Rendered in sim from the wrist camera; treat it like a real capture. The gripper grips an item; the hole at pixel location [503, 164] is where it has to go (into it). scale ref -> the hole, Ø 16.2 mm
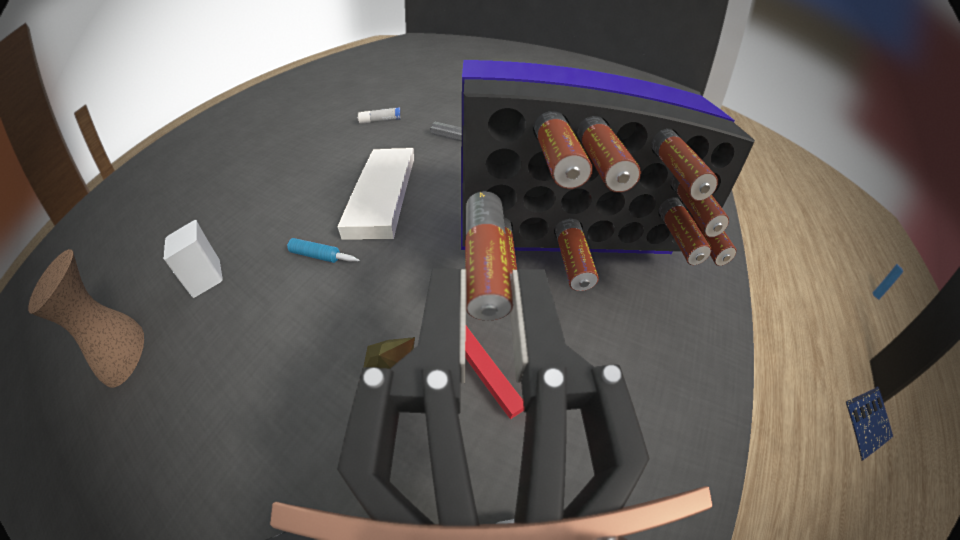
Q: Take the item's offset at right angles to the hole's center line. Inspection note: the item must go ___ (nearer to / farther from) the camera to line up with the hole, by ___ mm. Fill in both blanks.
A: Nearer to, 3.6 mm
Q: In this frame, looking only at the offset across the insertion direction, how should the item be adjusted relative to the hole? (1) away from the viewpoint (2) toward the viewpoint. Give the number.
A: 2
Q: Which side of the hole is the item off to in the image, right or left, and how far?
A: Left, 10.1 mm
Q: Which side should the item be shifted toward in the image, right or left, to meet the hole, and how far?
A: Right, 10.1 mm
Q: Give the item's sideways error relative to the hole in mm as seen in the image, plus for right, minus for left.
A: -10.1 mm
